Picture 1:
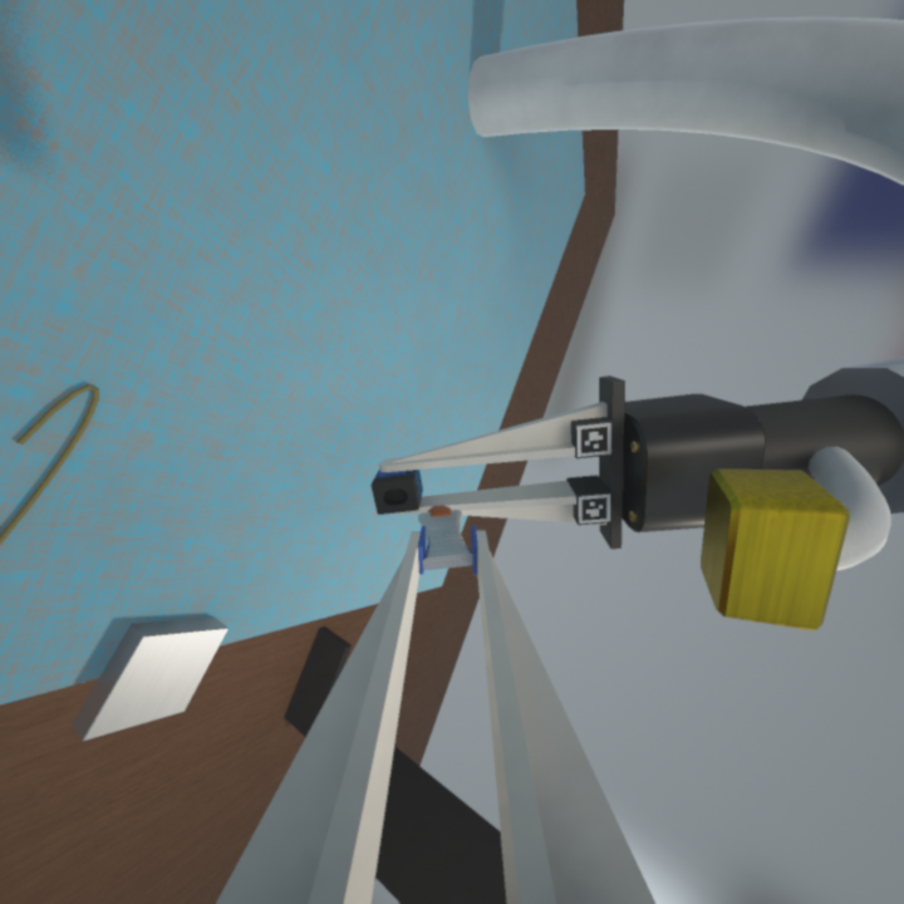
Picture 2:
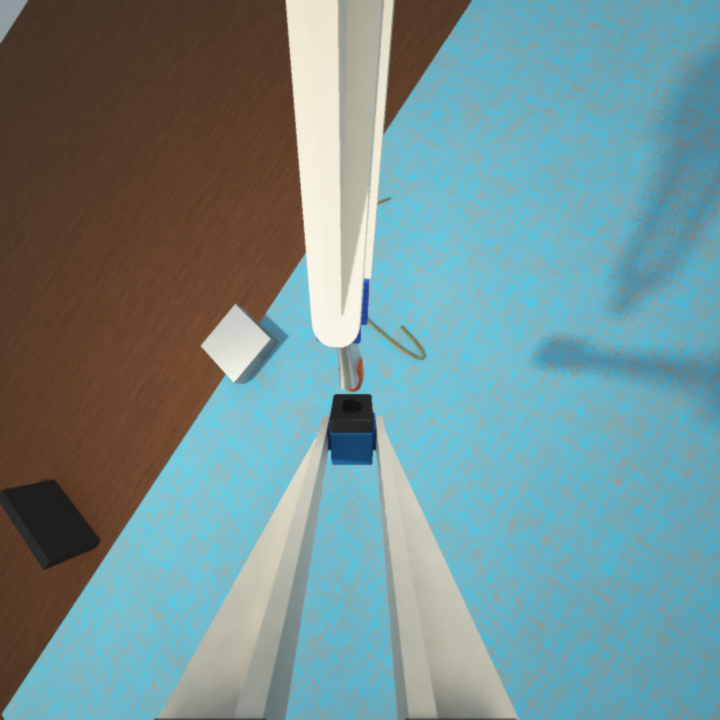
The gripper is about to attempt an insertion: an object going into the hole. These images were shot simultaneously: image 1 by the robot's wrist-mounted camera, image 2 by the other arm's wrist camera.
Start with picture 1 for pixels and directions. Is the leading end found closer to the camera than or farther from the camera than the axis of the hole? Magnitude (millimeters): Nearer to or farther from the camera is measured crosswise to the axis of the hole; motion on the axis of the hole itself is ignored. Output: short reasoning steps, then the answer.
Picture 1: leading end at (438, 509), hole at (395, 497)
Picture 2: leading end at (354, 385), hole at (352, 405)
Let g be the gap along the axis, d the offset away from picture 1's camera, and s the offset to the right in picture 1
s ≈ 21.2 mm
In picture 1 it looks -0.9 mm out along the axis: 0.46 g + 0.88 d - 0.11 s = -0.9
In picture 2 it looks 6.7 mm out along the axis: 0.86 g + 0.2 d - 0.48 s = 6.7
Solving: g = 21.9 mm, d = -9.8 mm
Final answer: Closer, 9.8 mm
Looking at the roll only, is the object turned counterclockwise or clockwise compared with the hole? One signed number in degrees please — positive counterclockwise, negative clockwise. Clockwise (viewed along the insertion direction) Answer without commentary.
-7
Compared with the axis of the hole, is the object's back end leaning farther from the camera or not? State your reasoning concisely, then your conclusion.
Leading end at (438, 509)
30 mm back along its center line: (447, 556)
If it were straight, that would be at (435, 549)
The difference has a component of 5.1 px farther from the camera
At about 2.38 px/mm, that's 5.1 / 2.38 = 2.1 mm
Its back end leans asin(2.1 / 30) = 4° that way, so its leading end points closer to the camera
Final answer: Yes
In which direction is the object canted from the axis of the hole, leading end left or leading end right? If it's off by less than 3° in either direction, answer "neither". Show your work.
Leading end at (438, 509)
30 mm back along its center line: (447, 556)
If it were straight, that would be at (435, 549)
The difference has a component of 14.1 px right
At about 2.75 px/mm, that's 14.1 / 2.75 = 5.1 mm
Its back end leans asin(5.1 / 30) = 10° that way, so its leading end points left
Final answer: Left
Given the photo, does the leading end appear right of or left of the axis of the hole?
Right
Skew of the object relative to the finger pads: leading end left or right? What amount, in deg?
Left, 9°
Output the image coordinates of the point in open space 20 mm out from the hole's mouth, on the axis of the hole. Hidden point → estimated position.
(388, 516)
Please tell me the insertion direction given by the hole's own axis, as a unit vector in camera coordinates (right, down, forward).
[0.01, -0.32, 0.95]
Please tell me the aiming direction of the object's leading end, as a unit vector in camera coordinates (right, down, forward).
[-0.14, -0.42, 0.90]
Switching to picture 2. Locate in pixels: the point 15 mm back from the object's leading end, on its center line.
(347, 346)
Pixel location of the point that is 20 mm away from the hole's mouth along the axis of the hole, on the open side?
(351, 364)
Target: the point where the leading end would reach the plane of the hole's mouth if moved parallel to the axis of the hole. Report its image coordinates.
(354, 439)
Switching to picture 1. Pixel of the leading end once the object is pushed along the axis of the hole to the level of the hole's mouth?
(440, 488)
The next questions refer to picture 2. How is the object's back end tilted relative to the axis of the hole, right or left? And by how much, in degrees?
Left, 8°
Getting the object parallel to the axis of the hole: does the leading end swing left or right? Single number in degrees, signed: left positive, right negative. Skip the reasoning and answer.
8
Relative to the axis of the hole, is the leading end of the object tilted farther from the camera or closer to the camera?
Farther
